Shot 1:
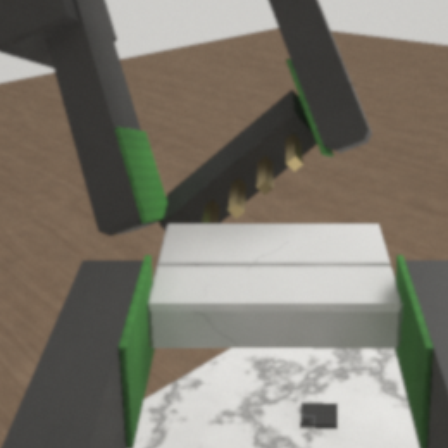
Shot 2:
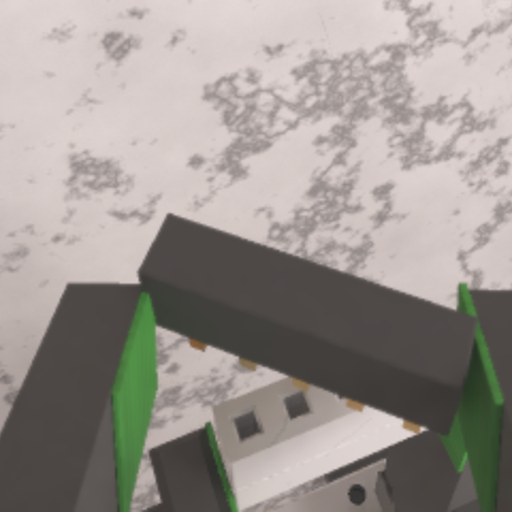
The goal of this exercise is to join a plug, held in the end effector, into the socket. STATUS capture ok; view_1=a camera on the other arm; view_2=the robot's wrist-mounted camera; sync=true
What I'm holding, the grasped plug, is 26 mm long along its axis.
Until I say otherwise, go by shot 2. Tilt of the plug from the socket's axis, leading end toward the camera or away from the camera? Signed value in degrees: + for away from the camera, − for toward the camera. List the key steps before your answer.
Leading end at [302, 380]
20 mm back along its center line: [303, 316]
If it were straight, that would be at [303, 316]
The difference has a component of 0.0 px away from the camera
At about 7.71 px/mm, that's 0.0 / 7.71 = 0.0 mm
Its back end leans asin(0.0 / 20) = 0° that way
Answer: 0
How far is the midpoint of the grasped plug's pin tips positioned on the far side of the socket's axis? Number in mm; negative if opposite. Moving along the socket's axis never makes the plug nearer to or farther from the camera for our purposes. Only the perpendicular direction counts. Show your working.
Shot 2: leading end at [302, 380], socket at [344, 384]
Shot 1: leading end at [236, 211], socket at [272, 243]
Let g be the gap along the axis, d the offset away from shot 2's camera, and s the offset to the right in shot 2
s ≈ -6.2 mm
In shot 2 it looks -0.4 mm out along the axis: 0.36 g + 0.93 d + 0.05 s = -0.4
In shot 1 it looks 6.3 mm out along the axis: 0.54 g - 0.76 d + 0.37 s = 6.3
Solving: g = 10.2 mm, d = -4.1 mm
Answer: -4.1
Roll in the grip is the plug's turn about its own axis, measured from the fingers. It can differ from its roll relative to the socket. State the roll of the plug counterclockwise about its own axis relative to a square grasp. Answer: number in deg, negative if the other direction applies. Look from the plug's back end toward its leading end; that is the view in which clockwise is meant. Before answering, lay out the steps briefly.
Across its leading end, its midline runs from [193, 338] to [421, 425]
Square in the fingers, that would run from [182, 377] to [423, 383]
So it's rolled about 19° clockwise
Answer: -19
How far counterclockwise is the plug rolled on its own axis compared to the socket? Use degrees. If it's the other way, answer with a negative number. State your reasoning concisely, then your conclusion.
Across its leading end, its midline runs from [193, 338] to [421, 425]
Matched to the socket, that would run from [187, 427] to [410, 337]
So it's rolled about 42° clockwise
Answer: -42
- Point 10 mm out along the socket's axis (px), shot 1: [272, 215]
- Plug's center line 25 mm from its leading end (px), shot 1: [240, 157]
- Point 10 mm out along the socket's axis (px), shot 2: [347, 356]
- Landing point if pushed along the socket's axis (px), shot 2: [302, 407]
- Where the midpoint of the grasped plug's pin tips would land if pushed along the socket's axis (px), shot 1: [234, 239]
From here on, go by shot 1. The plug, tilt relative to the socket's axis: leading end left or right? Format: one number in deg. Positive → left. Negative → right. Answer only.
0
